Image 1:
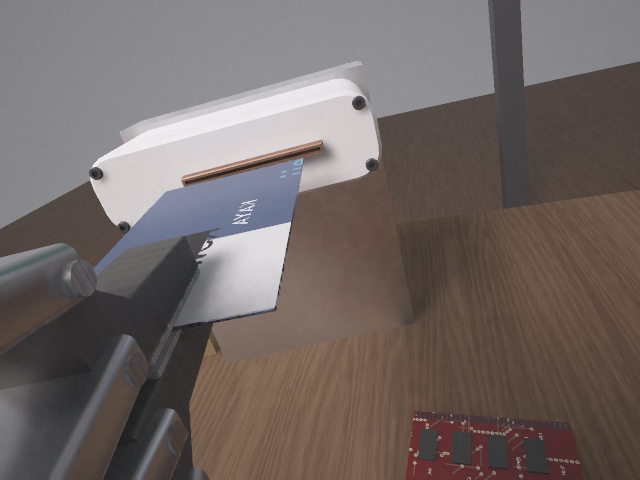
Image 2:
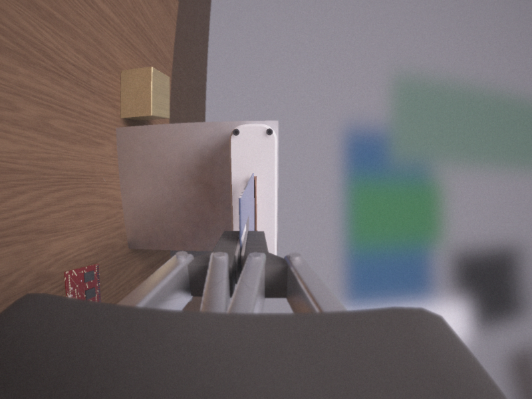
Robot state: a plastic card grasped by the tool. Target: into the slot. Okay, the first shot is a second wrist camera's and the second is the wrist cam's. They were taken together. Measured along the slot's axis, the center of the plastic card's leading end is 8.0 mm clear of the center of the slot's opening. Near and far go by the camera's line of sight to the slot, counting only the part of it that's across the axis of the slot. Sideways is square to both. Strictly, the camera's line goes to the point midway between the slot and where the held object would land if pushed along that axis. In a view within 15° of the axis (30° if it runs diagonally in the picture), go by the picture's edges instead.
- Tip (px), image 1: (233, 176)
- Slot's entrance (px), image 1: (251, 166)
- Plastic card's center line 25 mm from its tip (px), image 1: (216, 203)
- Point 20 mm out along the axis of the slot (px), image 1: (243, 183)
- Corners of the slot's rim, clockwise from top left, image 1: (187, 181), (316, 147), (317, 150), (188, 184)
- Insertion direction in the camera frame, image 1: [-0.01, -0.44, 0.90]
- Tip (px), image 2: (253, 210)
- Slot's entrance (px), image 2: (254, 214)
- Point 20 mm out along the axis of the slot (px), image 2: (253, 223)
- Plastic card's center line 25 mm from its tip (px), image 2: (251, 219)
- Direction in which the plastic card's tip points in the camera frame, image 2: [0.03, -0.21, 0.98]
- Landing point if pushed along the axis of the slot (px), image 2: (254, 207)
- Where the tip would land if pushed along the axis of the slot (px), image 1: (236, 169)
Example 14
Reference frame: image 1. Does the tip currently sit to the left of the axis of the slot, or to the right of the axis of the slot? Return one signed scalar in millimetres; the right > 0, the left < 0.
-4.2
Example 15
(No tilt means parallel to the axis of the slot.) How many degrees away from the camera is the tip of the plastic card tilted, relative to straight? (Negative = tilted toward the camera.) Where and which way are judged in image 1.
-2.8°
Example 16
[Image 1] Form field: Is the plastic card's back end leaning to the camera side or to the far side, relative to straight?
The back end leans 2.8° to the far side.
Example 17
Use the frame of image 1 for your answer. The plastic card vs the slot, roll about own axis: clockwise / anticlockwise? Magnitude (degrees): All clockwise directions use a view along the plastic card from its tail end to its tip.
0.2° clockwise
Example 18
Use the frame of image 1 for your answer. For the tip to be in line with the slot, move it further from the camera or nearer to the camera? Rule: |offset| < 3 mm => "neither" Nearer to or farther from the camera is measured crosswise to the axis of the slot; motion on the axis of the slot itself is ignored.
Nearer
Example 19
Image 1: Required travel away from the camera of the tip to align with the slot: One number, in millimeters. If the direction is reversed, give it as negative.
-4.2
